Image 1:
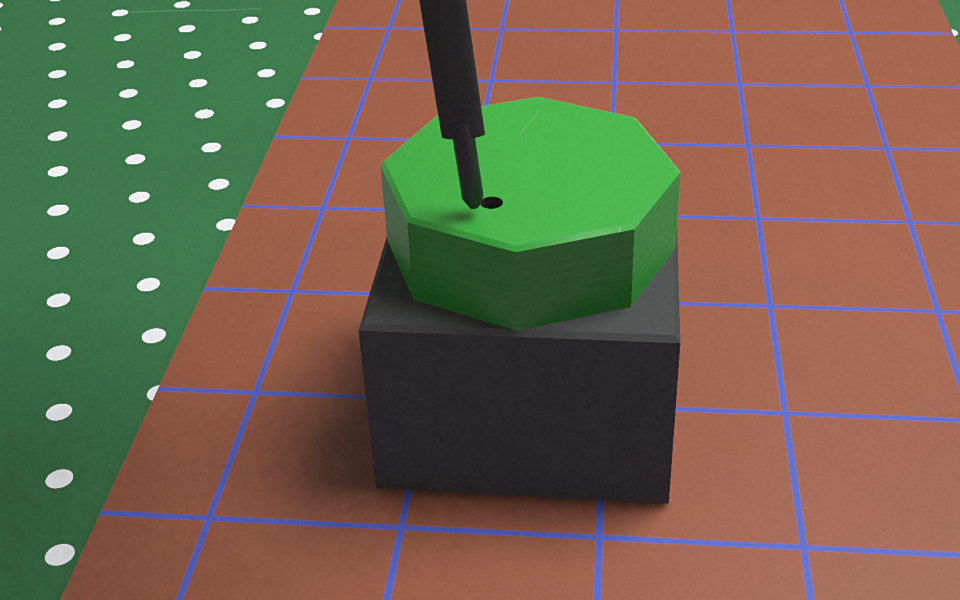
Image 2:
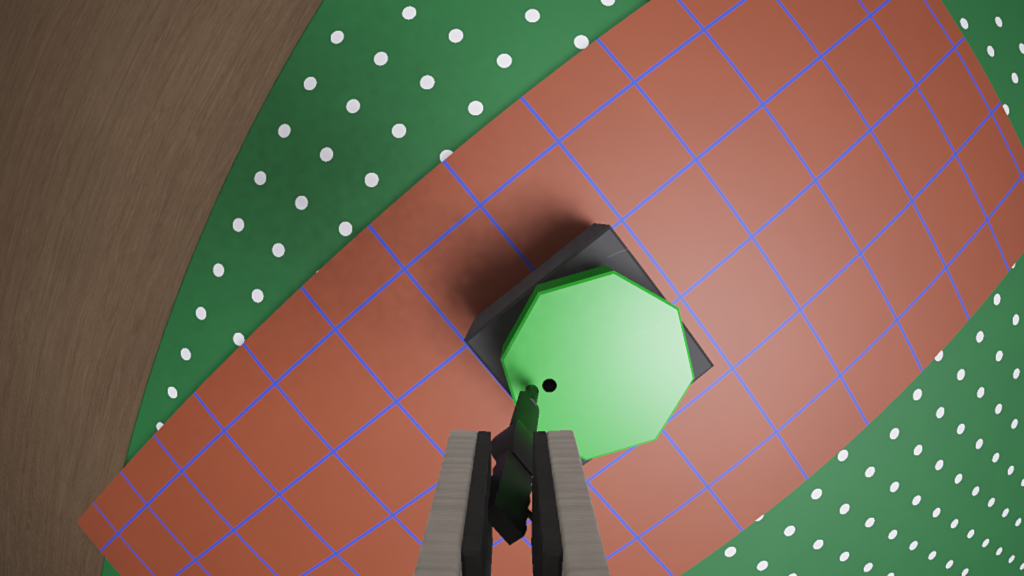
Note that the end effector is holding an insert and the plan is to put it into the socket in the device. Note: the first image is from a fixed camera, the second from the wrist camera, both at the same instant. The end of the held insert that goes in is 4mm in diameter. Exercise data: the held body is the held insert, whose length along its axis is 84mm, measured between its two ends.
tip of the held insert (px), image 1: (474, 206)
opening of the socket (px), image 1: (491, 202)
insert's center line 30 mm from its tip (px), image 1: (450, 53)
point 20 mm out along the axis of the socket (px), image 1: (488, 104)
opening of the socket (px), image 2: (549, 385)
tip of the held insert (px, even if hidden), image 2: (532, 389)
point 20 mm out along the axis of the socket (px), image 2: (552, 408)
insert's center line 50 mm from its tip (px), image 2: (519, 447)
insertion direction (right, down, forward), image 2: [0.02, -0.13, 0.99]
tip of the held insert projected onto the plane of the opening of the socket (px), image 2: (532, 387)
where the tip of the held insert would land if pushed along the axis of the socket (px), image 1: (474, 214)
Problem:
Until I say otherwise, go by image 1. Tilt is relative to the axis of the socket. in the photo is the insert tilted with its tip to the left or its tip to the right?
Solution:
right
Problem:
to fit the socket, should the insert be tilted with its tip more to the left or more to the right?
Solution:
left
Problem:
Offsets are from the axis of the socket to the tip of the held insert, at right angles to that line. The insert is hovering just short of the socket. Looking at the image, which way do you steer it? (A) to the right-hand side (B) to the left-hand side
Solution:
A
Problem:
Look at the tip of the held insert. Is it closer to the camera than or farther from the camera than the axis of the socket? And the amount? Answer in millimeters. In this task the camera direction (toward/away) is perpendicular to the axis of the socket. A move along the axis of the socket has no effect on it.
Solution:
closer, 3.9 mm
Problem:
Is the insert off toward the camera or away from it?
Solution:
toward
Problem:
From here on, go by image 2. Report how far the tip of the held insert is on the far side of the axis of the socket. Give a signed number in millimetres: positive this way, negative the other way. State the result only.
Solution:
0.2
